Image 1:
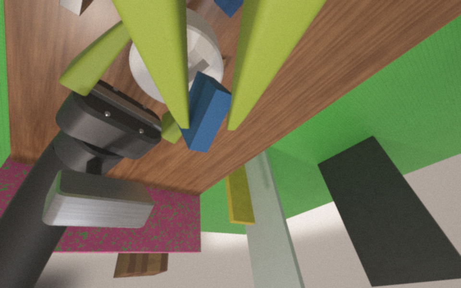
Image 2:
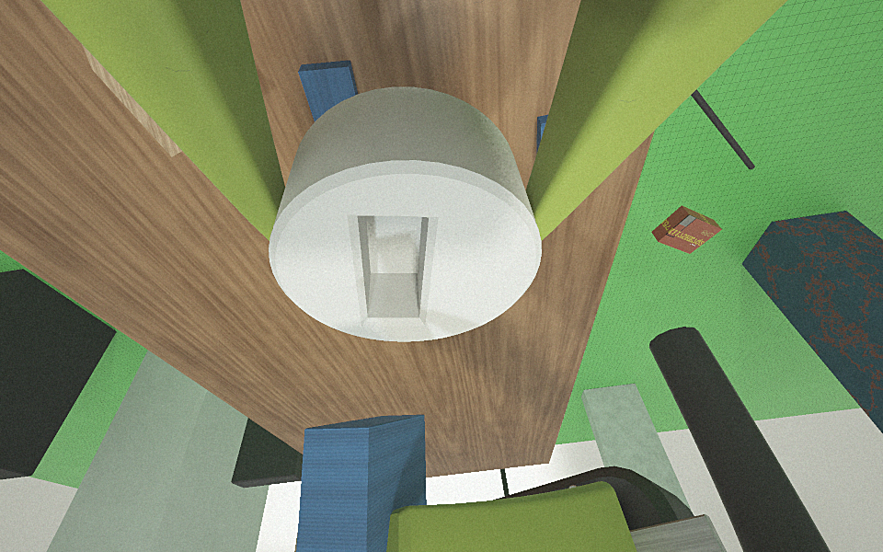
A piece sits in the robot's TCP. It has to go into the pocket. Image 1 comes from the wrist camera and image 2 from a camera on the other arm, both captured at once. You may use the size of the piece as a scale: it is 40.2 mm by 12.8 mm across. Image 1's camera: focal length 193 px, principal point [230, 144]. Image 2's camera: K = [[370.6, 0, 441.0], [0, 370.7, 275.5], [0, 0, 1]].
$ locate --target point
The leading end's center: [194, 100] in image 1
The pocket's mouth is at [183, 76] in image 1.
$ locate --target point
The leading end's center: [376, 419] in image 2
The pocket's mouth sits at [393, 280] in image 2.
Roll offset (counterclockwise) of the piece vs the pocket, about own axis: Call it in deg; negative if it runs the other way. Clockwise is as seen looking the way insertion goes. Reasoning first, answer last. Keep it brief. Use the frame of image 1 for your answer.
Across its leading end, its midline runs from [184, 124] to [205, 74]
Matched to the pocket, that would run from [176, 120] to [213, 79]
So it's rolled about 19° counterclockwise
Final answer: 19

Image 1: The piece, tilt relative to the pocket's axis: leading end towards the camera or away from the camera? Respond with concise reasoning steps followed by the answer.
Leading end at [194, 100]
30 mm back along its center line: [208, 119]
If it were straight, that would be at [196, 131]
The difference has a component of 9.1 px towards the camera
At about 1.14 px/mm, that's 9.1 / 1.14 = 8.0 mm
Its back end leans asin(8.0 / 30) = 15° that way, so its leading end points away from the camera
Final answer: Away

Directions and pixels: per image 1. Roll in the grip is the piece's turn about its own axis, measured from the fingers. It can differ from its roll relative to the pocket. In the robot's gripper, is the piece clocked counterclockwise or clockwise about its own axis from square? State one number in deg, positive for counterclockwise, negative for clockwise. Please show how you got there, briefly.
Across its leading end, its midline runs from [184, 124] to [205, 74]
Square in the fingers, that would run from [194, 124] to [194, 71]
So it's rolled about 23° clockwise
Final answer: -23

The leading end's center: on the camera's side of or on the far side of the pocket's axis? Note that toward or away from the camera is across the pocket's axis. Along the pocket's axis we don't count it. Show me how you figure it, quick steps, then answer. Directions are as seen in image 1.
Image 1: leading end at [194, 100], pocket at [183, 76]
Image 2: leading end at [376, 419], pocket at [393, 280]
Let g be the gap along the axis, d the offset away from image 1's camera, and s the offset to the right in image 1
s ≈ 8.0 mm
In image 1 it looks 15.9 mm out along the axis: 0.53 g + 0.85 d - 0.04 s = 15.9
In image 2 it looks 32.7 mm out along the axis: 0.78 g - 0.44 d + 0.43 s = 32.7
Solving: g = 35.7 mm, d = -3.2 mm
Final answer: Camera's side

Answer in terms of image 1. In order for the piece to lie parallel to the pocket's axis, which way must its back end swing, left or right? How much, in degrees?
14 degrees left

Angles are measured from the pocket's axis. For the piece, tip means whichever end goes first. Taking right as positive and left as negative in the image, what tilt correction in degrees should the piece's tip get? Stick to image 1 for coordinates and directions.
14°

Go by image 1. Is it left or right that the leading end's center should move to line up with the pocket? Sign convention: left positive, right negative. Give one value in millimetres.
8.0

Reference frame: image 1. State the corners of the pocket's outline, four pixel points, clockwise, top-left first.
[158, 85], [195, 51], [210, 66], [174, 97]

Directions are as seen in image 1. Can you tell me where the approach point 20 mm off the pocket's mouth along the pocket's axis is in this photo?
[183, 90]

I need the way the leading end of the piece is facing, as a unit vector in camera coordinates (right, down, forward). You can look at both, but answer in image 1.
[-0.41, -0.55, 0.73]

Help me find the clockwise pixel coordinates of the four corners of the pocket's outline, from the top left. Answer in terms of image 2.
[356, 221], [429, 223], [419, 322], [367, 323]

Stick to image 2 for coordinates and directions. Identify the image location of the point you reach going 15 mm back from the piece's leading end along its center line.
[375, 491]

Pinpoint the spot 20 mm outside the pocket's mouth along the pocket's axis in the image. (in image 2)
[392, 344]

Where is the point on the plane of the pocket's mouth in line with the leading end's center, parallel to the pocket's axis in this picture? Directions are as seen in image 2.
[381, 297]

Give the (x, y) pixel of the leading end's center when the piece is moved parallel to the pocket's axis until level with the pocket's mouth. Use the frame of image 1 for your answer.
[193, 73]

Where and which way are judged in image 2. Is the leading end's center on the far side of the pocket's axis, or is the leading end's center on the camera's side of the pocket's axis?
Far side

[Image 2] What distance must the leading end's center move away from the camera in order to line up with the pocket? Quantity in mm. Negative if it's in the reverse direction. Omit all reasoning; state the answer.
-7.9
